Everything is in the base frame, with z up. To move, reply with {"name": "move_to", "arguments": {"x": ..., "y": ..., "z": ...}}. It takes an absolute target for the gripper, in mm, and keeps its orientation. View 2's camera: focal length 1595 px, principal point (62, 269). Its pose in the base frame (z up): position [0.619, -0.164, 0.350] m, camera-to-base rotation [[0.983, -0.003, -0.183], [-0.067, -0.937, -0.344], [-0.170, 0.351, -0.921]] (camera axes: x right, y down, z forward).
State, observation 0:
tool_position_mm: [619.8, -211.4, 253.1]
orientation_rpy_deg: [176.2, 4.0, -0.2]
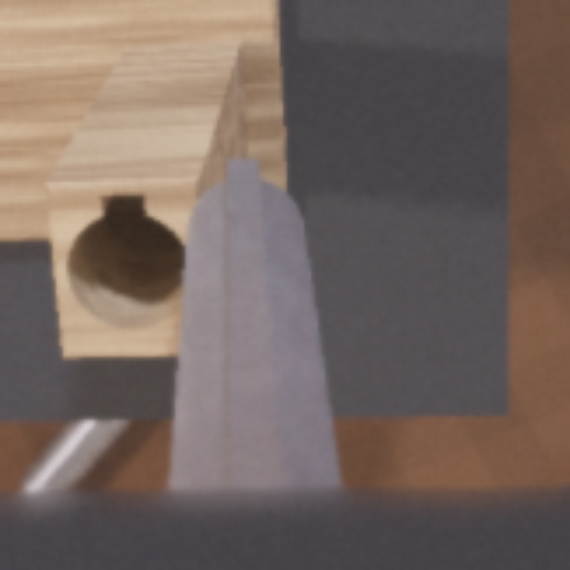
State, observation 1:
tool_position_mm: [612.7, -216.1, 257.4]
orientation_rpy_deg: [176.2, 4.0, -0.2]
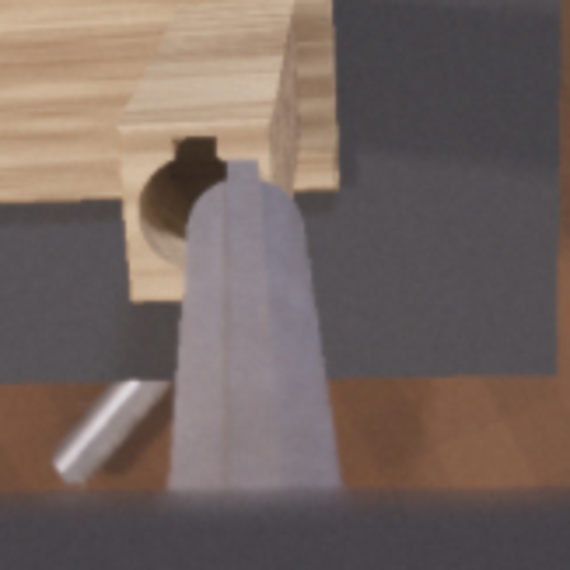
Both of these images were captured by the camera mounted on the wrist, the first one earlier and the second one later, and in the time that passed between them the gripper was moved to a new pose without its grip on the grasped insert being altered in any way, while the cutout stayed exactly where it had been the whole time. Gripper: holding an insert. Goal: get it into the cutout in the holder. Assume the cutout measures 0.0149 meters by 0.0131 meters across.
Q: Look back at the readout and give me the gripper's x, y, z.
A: [612.7, -216.1, 257.4]
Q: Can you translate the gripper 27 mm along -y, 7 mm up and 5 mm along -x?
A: {"name": "move_to", "arguments": {"x": 607.7, "y": -243.1, "z": 264.4}}
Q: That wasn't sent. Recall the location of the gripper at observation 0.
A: [619.8, -211.4, 253.1]
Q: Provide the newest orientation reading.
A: [176.2, 4.0, -0.2]
